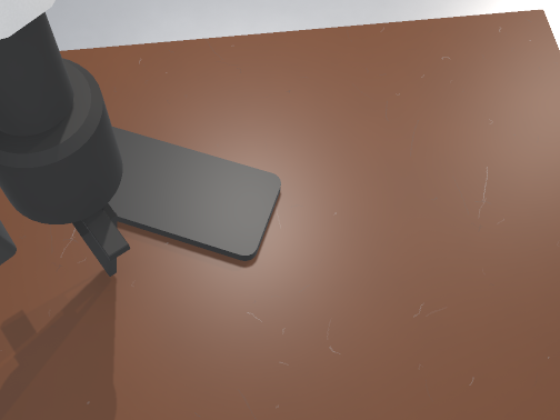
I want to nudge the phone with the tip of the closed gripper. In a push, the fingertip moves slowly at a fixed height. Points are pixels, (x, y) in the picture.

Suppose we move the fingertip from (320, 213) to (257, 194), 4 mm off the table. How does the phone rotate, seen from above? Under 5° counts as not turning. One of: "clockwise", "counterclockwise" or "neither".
neither
